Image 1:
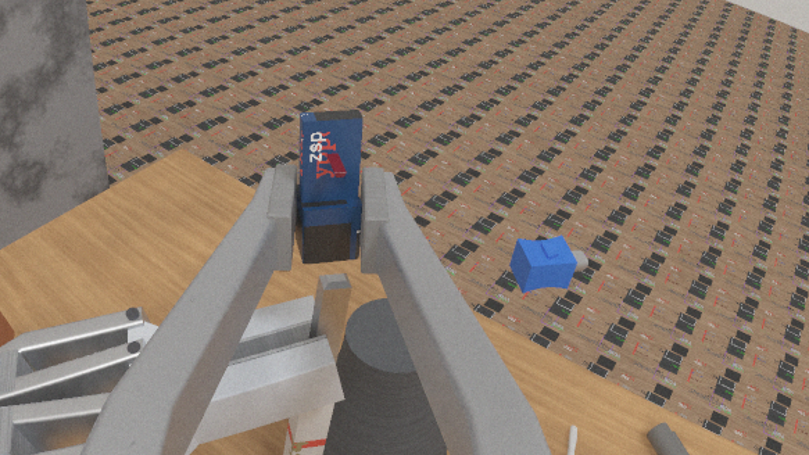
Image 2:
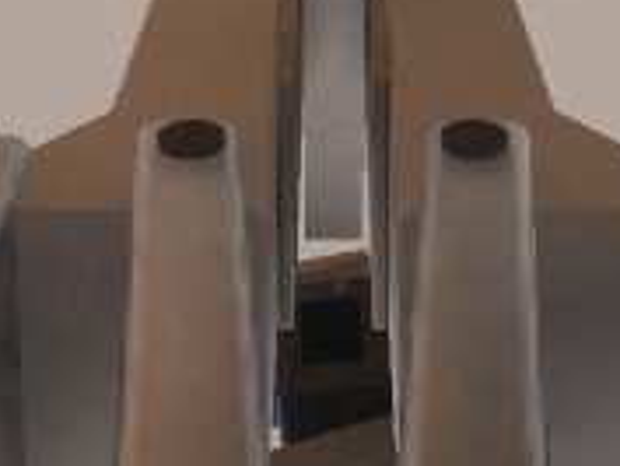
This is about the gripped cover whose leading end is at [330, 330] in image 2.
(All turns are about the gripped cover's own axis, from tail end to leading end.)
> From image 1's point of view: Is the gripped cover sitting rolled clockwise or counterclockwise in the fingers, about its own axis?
Counterclockwise
